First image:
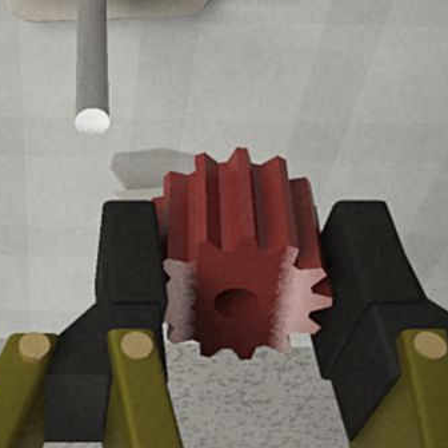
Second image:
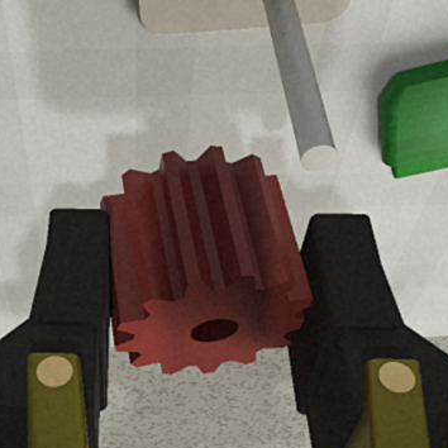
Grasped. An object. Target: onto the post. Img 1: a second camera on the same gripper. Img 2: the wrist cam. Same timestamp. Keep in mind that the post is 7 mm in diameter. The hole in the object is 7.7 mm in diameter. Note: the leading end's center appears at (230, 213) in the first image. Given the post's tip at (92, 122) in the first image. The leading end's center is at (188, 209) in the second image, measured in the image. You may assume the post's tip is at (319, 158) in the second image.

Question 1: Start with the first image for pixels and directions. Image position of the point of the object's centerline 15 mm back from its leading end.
(233, 267)
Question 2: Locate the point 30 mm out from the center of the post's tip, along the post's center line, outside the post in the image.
(92, 229)
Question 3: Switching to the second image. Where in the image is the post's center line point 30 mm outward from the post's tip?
(350, 283)
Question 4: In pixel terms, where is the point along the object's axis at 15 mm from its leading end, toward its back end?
(204, 282)
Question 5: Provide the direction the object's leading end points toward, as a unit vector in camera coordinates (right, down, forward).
[-0.13, -0.86, 0.49]
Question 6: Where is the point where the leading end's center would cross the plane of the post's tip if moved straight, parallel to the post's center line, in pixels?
(180, 135)
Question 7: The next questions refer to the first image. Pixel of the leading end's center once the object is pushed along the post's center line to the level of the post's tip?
(220, 150)
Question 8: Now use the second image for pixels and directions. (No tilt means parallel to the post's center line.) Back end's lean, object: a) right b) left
a
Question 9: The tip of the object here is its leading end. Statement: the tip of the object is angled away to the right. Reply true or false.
false
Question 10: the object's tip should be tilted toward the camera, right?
no
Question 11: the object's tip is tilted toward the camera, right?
yes
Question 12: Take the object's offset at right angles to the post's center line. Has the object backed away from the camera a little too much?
No
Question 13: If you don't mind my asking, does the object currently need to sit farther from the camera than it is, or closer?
farther
